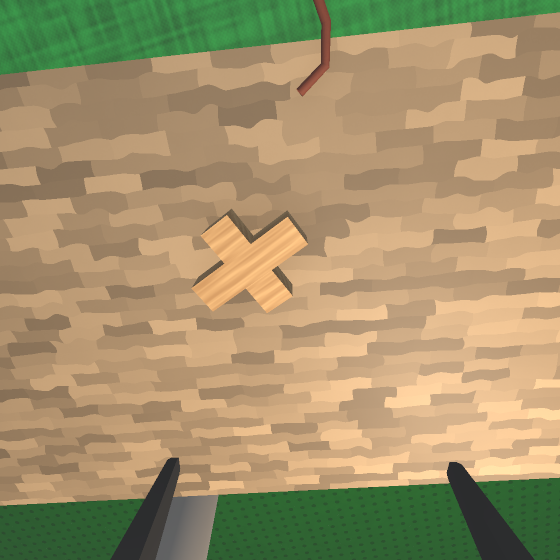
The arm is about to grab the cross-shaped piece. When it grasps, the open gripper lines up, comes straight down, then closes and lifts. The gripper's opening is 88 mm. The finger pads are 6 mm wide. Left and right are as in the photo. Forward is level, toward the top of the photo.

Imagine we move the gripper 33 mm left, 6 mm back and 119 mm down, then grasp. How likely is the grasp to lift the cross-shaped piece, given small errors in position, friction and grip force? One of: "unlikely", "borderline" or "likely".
unlikely
